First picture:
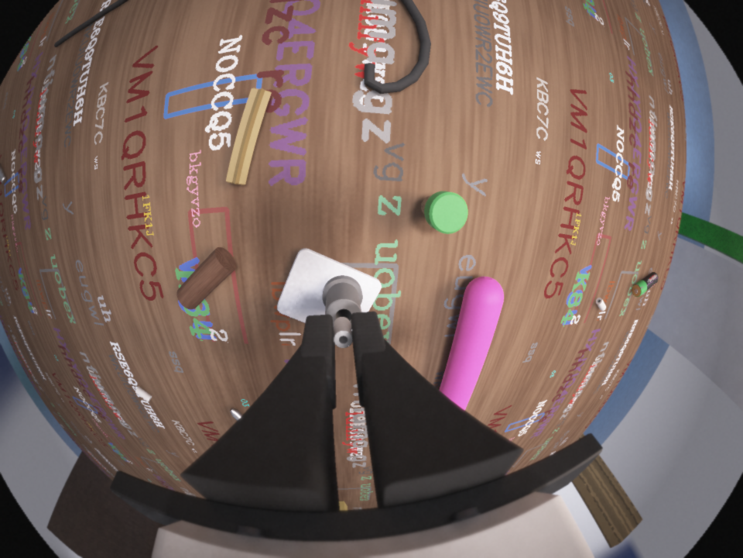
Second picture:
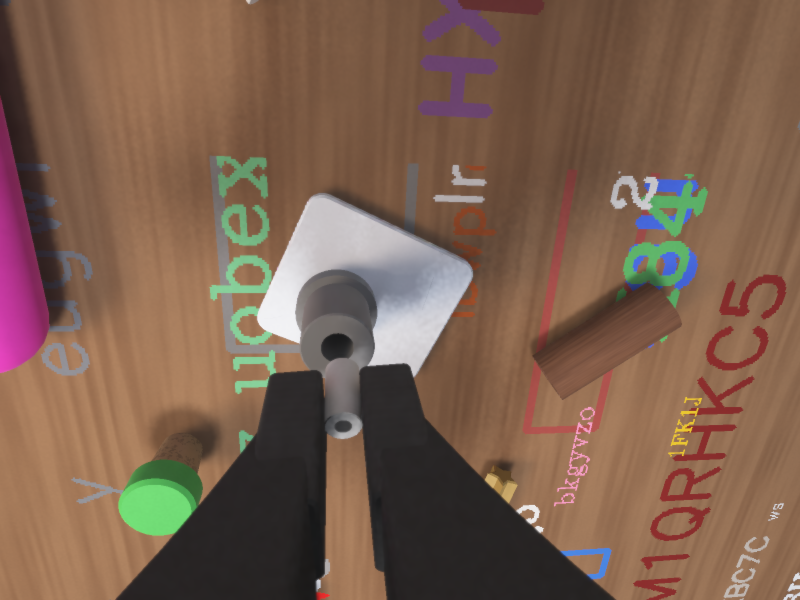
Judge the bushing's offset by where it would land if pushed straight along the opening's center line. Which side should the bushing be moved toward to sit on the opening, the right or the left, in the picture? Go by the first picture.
right
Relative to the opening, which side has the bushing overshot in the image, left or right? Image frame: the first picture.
Left
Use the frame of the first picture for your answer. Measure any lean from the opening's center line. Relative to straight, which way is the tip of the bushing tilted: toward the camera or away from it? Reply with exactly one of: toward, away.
away
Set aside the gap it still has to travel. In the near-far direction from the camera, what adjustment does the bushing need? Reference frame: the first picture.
Move it farther from the camera.
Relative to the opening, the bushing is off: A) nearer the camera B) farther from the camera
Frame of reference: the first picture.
A
